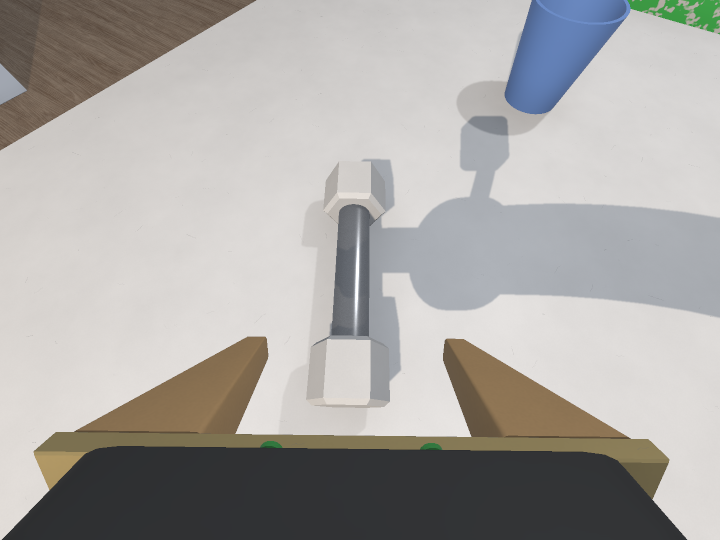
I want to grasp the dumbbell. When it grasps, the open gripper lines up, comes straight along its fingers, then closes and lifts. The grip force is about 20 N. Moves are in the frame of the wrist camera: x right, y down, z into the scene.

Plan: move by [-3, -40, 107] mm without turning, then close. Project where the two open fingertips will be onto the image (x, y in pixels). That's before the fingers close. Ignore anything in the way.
[306, 256] and [399, 257]

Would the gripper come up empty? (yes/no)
no

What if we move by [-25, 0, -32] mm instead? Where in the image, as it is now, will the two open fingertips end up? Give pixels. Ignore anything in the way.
[147, 374] and [387, 377]

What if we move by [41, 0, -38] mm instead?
[376, 382] and [633, 385]
